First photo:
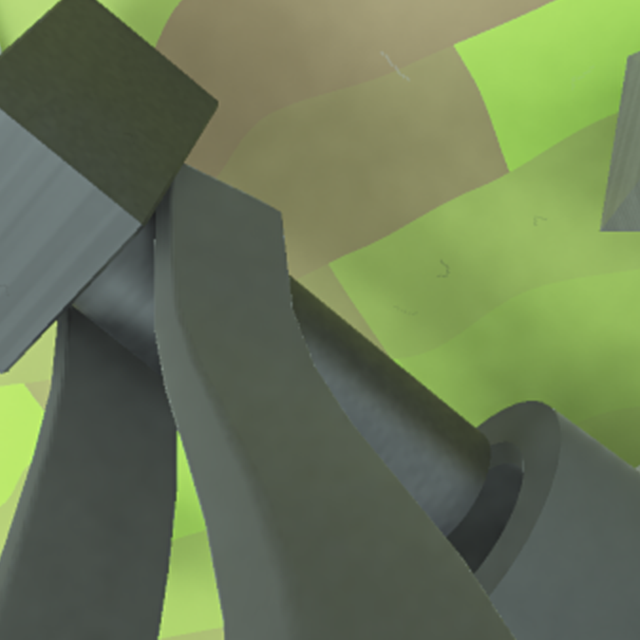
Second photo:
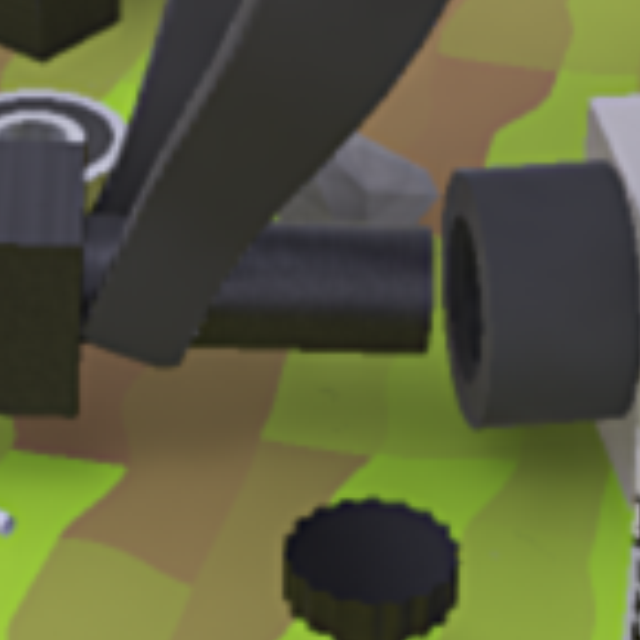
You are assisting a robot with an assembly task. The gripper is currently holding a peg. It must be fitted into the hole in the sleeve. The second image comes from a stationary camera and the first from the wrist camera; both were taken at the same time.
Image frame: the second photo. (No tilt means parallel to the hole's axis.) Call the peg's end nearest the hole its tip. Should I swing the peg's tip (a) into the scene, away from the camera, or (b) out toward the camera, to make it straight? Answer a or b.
a

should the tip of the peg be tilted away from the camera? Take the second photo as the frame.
yes

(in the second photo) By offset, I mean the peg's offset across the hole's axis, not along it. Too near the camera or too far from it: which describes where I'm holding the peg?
Too far from it.

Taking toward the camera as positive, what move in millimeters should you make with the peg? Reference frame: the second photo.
2 mm

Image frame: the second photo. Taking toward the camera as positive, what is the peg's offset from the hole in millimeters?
-2 mm

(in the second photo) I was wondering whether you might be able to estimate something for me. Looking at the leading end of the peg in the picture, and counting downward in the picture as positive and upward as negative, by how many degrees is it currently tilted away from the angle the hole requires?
+6°

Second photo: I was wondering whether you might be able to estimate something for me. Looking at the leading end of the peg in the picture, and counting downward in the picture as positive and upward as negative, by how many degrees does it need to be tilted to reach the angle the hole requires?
-6°

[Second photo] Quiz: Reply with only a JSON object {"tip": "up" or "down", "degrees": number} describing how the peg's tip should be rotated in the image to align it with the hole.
{"tip": "up", "degrees": 6}

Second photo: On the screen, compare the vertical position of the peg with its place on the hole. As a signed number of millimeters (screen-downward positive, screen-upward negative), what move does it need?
+2 mm

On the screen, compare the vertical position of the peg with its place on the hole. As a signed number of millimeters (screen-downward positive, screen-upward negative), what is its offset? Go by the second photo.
-2 mm

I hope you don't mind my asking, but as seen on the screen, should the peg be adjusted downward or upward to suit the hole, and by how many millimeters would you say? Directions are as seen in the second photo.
Downward, 2 mm
